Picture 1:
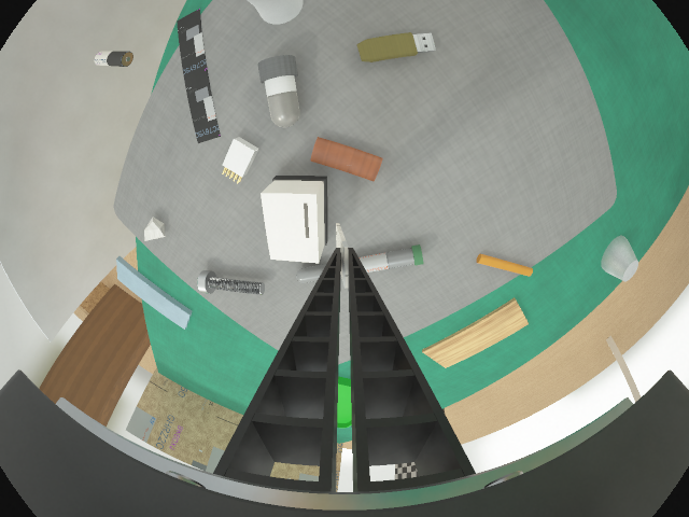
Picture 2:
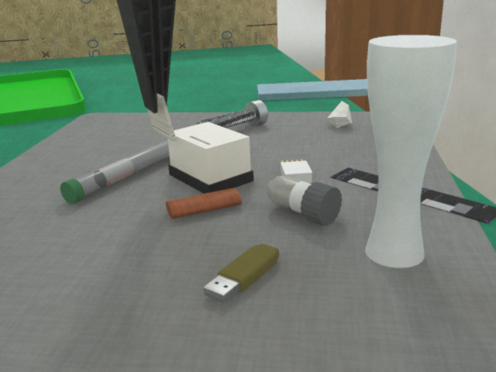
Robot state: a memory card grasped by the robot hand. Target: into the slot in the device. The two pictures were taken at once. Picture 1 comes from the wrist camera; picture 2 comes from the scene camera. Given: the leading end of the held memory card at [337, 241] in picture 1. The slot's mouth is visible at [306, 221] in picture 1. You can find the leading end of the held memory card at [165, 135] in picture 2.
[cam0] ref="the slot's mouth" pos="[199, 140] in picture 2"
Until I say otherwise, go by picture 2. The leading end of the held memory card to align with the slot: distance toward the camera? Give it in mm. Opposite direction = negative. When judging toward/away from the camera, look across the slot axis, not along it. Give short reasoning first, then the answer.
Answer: Picture 2: leading end at [165, 135], slot at [199, 140]
Picture 1: leading end at [337, 241], slot at [306, 221]
Let g be the gap along the axis, d the offset away from picture 2's camera, and s the offset to the right in picture 2
s ≈ -22.3 mm
In picture 2 it looks 4.9 mm out along the axis: 0.95 g + 0.31 d + 0.01 s = 4.9
In picture 1 it looks 2.6 mm out along the axis: 0.51 g + 0.86 d - 0.05 s = 2.6
Solving: g = 6.0 mm, d = -1.8 mm
Answer: -1.8
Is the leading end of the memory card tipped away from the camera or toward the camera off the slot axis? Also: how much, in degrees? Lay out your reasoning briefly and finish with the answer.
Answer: If it were straight, the memory card would be seen about 73° from end-on
It's seen about 60° from end-on
Its back end leans 73 - 60 = 13° toward the camera, so its leading end points away from the camera
Answer: 13 deg away
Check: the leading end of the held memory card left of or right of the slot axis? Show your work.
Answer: Leading end at [165, 135], slot at [199, 140]
Gap along the axis ≈ 6.0 mm
Pushed straight in, it lands at [166, 144]
Its miss has a component of 33.9 px left
Scale that way ≈ 1.52 px/mm
Offset = 33.9 / 1.52 = 22.3 mm
Answer: Left
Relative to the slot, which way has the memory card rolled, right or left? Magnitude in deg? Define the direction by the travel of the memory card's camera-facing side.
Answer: 2 deg right
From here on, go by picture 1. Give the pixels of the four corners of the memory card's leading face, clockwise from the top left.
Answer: [335, 222], [339, 222], [340, 258], [336, 258]
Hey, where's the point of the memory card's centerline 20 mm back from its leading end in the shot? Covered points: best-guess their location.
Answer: [342, 257]
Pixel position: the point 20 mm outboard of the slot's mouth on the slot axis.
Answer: [298, 237]
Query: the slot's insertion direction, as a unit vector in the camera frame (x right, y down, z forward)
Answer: [0.10, -0.58, 0.81]
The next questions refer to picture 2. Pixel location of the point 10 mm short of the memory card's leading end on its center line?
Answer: [161, 122]
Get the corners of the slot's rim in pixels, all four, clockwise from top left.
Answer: [188, 136], [191, 135], [211, 144], [208, 144]
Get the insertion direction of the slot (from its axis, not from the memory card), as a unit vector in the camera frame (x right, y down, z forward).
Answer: [0.04, 0.92, 0.40]
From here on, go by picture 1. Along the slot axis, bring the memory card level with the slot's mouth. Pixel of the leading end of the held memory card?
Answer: [339, 236]
